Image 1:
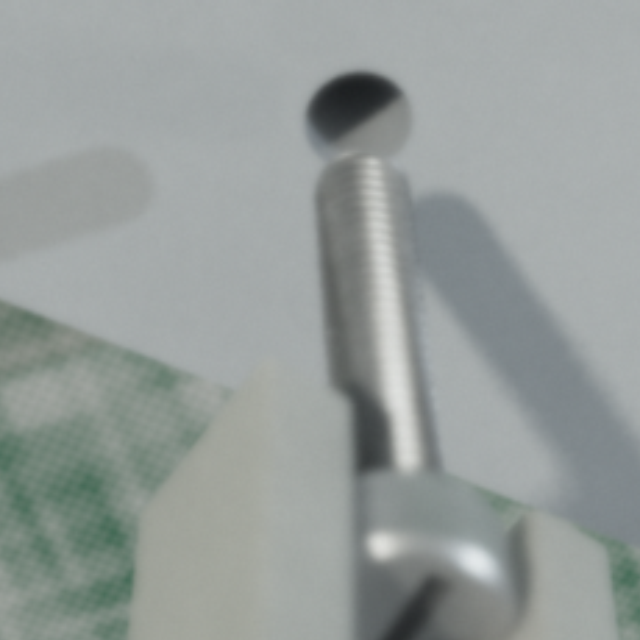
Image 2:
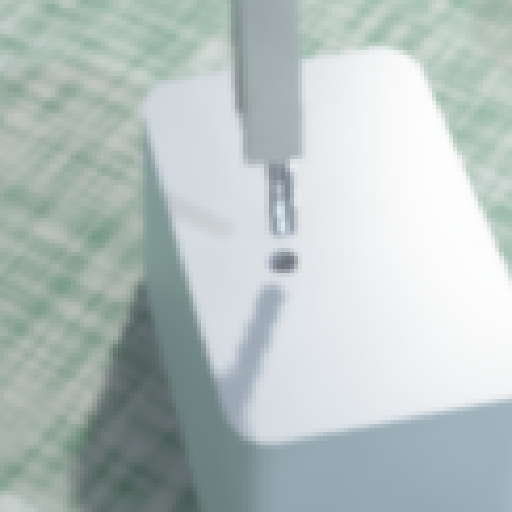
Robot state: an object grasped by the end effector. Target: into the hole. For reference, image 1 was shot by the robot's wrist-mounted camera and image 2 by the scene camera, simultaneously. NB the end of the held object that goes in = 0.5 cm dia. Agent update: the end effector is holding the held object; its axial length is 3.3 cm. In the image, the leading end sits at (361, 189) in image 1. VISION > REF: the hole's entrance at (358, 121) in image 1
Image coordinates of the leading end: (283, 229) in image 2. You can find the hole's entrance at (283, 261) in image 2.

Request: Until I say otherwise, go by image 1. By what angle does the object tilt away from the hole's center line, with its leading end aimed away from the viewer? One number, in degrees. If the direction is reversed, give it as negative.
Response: -2.0

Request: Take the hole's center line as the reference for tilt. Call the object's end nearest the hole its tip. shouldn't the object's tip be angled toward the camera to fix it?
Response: no

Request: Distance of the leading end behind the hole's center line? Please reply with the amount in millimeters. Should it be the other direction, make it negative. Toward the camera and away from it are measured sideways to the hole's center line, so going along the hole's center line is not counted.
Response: -0.5

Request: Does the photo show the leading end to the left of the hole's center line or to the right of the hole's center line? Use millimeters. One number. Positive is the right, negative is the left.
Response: -0.5
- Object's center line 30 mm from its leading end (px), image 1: (398, 575)
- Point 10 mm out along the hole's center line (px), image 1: (378, 217)
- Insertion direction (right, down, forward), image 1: [-0.13, -0.68, 0.72]
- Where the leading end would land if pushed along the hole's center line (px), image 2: (282, 258)

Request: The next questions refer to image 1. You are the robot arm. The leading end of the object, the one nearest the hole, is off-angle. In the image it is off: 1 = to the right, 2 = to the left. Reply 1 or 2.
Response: 1

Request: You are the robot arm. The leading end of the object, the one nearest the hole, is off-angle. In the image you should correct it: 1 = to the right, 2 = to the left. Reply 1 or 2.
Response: 2
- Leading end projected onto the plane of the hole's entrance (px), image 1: (347, 116)
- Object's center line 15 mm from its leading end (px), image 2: (280, 169)
